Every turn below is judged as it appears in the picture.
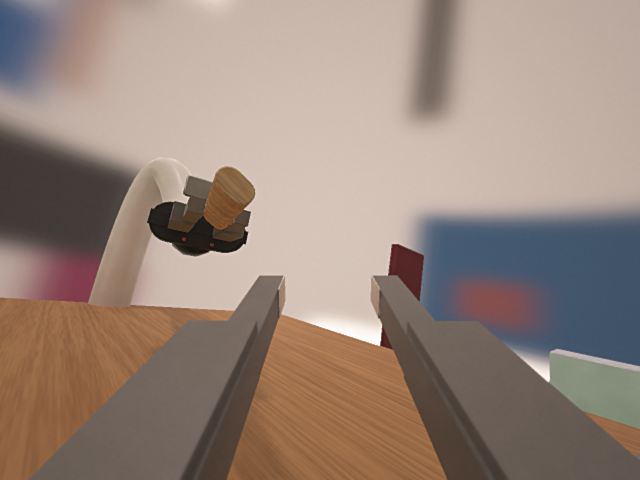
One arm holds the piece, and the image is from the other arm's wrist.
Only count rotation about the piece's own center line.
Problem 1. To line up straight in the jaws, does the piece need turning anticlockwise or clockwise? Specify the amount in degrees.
31° anticlockwise

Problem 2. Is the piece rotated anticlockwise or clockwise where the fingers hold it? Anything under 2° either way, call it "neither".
clockwise
